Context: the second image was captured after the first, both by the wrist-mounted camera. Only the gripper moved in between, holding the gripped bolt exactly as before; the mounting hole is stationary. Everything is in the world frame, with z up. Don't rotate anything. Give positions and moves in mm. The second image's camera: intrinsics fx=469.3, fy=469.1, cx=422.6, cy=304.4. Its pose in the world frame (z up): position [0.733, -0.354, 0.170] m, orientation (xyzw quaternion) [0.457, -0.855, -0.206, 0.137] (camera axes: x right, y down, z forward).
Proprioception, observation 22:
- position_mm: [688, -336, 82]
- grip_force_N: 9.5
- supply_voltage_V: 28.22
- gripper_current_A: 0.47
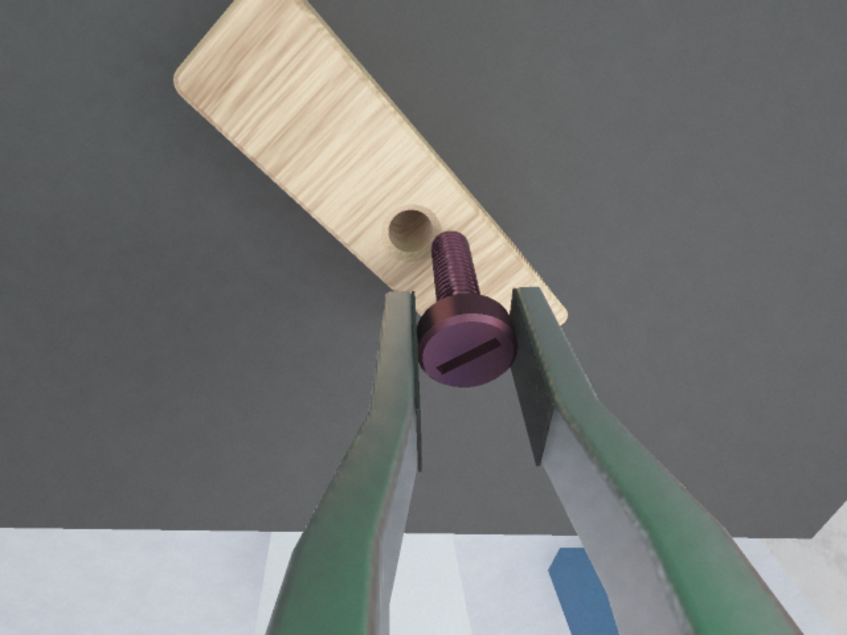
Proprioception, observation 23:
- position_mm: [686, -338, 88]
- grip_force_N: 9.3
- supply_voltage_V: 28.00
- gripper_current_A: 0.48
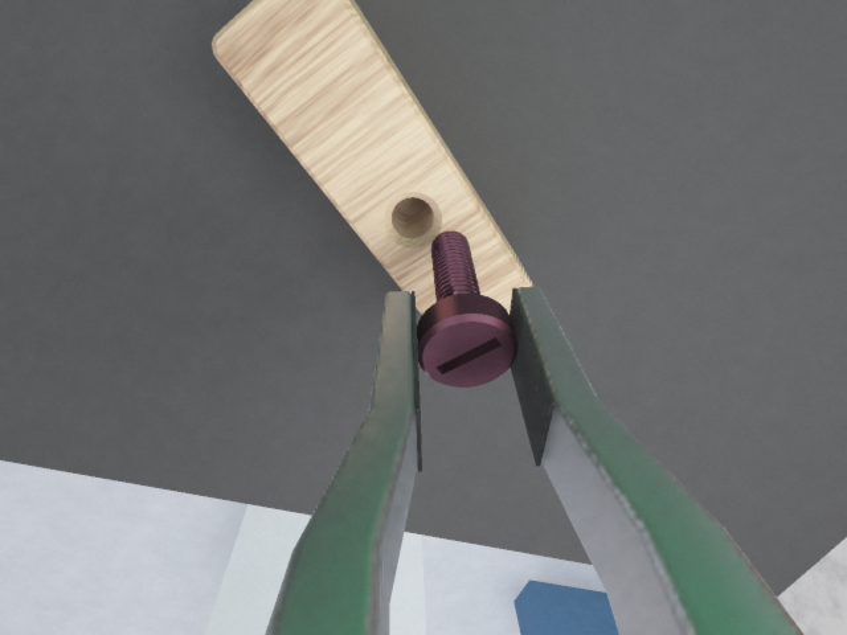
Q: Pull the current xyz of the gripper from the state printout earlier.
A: [686, -338, 88]

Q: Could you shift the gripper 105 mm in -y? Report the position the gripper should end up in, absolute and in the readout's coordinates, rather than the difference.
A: [686, -443, 88]

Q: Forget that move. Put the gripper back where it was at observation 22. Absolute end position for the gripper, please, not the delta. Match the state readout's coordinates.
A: [688, -336, 82]

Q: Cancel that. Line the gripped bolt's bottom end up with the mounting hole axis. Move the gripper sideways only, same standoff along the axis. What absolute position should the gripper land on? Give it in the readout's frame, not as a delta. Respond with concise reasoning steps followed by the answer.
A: Now at [686, -338, 88]
Move by [8, 5, 0]
x: 686 + 8 = 694
y: -338 + 5 = -333
z: 88 + 0 = 88
Answer: [694, -333, 88]
